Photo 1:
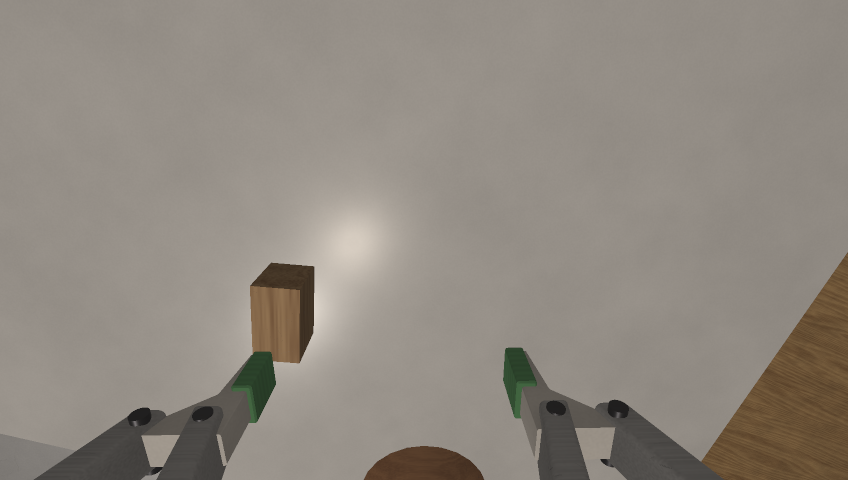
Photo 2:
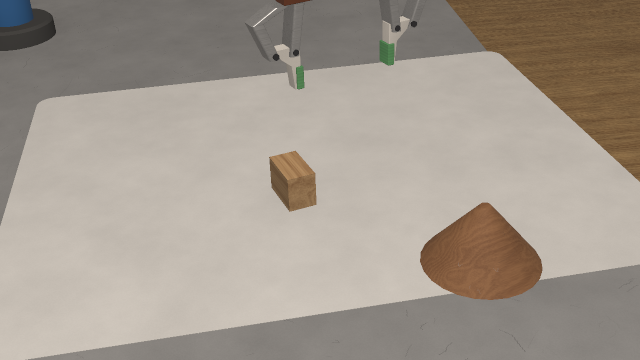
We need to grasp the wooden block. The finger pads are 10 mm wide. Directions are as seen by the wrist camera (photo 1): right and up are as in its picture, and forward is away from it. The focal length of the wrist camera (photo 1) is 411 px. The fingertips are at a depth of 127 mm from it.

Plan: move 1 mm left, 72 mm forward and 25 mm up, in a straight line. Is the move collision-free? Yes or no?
No
